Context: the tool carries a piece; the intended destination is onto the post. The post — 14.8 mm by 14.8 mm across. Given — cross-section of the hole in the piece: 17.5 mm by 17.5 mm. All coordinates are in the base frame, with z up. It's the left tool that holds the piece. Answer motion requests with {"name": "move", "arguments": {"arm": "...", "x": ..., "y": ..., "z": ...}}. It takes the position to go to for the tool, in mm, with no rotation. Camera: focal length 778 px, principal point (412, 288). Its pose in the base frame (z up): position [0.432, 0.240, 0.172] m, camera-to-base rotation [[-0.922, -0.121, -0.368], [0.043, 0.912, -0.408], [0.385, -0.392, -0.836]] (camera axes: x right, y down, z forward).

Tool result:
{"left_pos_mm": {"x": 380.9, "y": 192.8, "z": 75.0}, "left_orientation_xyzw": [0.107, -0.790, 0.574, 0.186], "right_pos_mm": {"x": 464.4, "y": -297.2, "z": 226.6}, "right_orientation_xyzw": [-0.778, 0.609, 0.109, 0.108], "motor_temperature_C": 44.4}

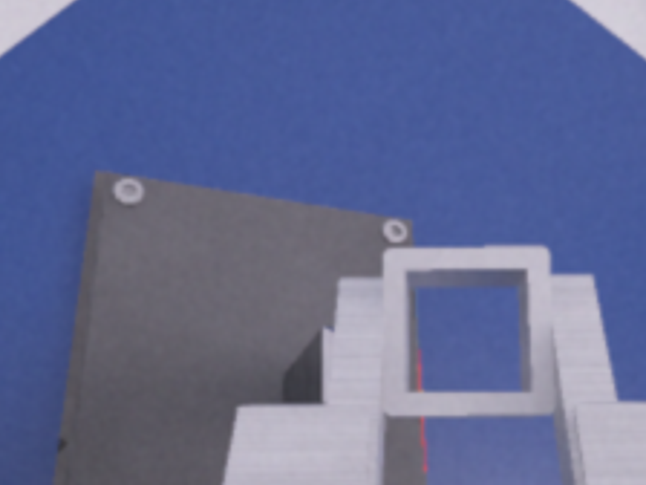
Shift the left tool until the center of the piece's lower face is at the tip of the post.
{"name": "move", "arguments": {"arm": "left", "x": 388.3, "y": 188.6, "z": 48.7}}
